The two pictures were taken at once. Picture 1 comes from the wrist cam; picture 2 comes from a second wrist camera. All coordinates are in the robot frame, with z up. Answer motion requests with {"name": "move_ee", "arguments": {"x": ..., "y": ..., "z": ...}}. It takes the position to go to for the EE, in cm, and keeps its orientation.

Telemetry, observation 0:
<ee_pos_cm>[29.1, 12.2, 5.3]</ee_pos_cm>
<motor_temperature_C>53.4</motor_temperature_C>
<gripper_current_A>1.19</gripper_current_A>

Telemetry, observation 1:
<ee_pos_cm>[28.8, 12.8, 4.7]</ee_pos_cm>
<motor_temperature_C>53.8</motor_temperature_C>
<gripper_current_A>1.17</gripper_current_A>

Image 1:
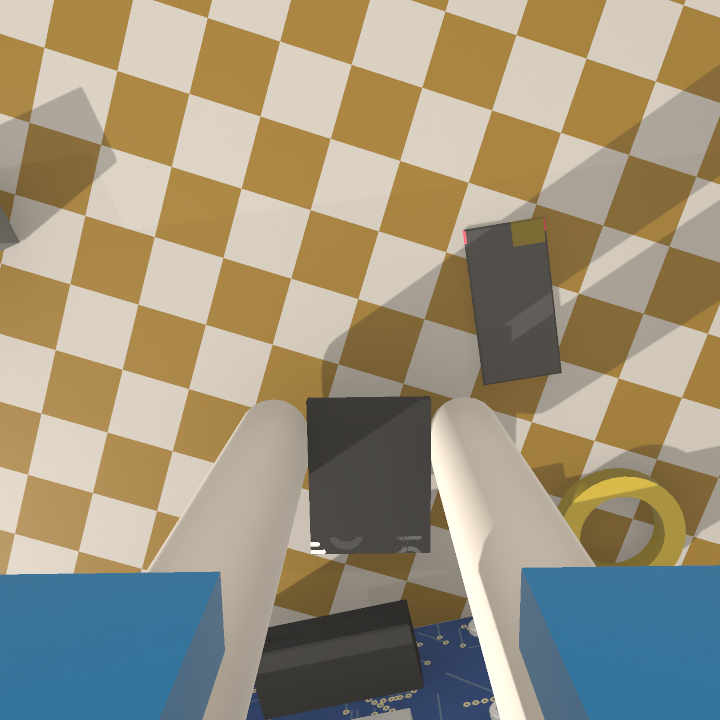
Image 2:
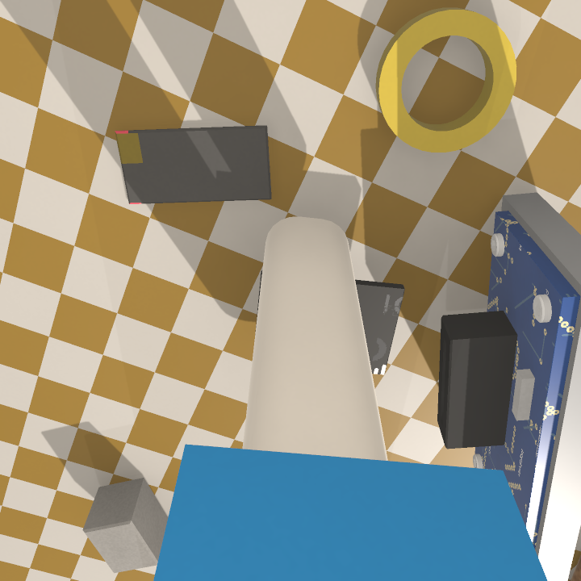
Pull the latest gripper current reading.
1.17 A
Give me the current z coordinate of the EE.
4.7 cm
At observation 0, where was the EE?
[29.1, 12.2, 5.3]
